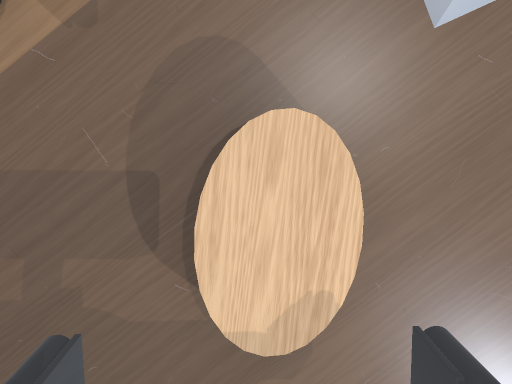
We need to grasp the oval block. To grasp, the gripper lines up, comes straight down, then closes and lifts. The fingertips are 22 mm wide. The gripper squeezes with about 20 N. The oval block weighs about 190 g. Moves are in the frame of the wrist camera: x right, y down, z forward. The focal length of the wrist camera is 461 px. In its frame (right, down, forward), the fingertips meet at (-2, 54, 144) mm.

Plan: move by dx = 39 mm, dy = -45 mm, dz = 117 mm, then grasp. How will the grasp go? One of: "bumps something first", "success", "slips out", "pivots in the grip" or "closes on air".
bumps something first

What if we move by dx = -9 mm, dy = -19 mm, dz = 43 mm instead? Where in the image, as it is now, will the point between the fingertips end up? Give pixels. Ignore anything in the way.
(228, 278)

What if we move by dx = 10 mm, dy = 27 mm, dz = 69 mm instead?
(272, 366)

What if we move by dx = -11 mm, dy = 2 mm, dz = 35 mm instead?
(221, 335)
